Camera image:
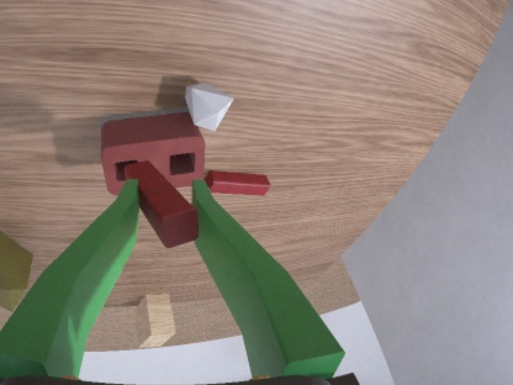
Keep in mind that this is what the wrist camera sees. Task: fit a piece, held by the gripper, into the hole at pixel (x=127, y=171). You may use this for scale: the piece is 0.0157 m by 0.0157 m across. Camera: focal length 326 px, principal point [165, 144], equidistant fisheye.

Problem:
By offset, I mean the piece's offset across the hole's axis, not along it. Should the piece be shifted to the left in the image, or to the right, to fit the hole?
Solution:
It should be shifted to the left.
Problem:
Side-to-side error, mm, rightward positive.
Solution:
6.8 mm
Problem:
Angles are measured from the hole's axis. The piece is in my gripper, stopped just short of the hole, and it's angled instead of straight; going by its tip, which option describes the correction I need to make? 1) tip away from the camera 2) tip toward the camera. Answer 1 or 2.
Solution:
2
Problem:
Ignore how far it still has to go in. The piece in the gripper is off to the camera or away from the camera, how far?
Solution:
To the camera, 20.3 mm.
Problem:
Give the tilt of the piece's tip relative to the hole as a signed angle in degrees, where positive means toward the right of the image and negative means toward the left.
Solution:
-12.4°
